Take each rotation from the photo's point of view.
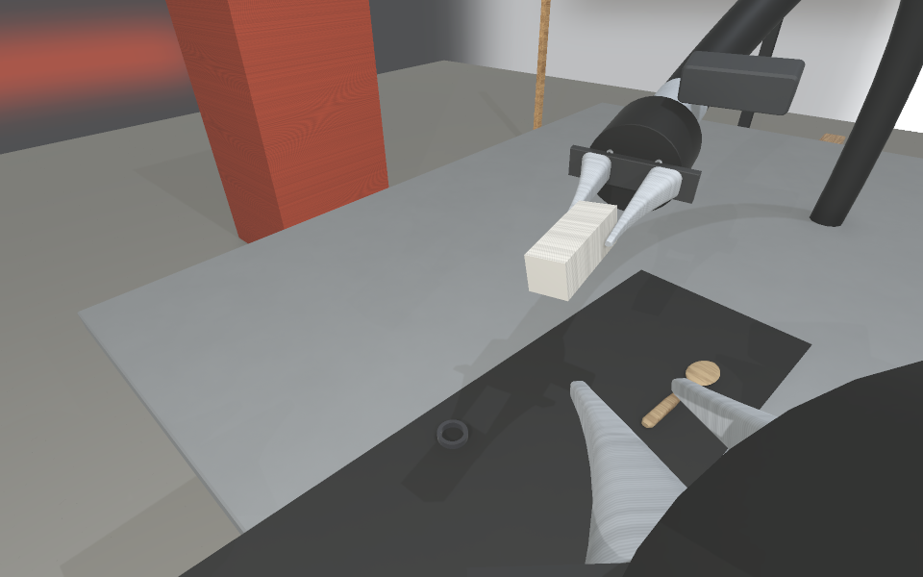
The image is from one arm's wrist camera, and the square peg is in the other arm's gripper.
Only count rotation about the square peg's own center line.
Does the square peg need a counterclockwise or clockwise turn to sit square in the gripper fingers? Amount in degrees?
Clockwise, 9°

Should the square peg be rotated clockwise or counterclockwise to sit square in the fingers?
Clockwise
